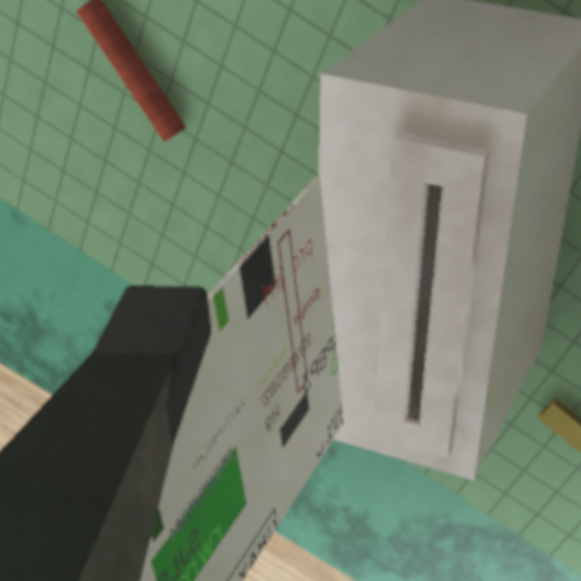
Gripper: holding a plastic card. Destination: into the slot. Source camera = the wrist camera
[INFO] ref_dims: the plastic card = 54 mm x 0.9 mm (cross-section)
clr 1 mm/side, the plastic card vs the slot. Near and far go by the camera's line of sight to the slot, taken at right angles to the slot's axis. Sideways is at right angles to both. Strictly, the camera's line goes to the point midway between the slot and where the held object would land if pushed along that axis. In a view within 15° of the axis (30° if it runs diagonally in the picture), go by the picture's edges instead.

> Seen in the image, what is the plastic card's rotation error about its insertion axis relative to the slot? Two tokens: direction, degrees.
anticlockwise 4

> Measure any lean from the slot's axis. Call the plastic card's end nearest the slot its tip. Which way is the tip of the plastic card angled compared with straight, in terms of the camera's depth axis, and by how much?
Toward the camera, 4°

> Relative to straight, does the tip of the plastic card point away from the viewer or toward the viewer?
toward

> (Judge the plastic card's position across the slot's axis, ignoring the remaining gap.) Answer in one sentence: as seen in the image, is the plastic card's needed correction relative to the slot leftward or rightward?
Its needed correction is rightward.

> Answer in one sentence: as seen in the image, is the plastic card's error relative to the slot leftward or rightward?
Its error is leftward.

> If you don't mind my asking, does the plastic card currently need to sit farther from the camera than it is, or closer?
farther

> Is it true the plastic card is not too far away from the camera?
Yes

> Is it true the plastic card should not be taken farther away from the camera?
No
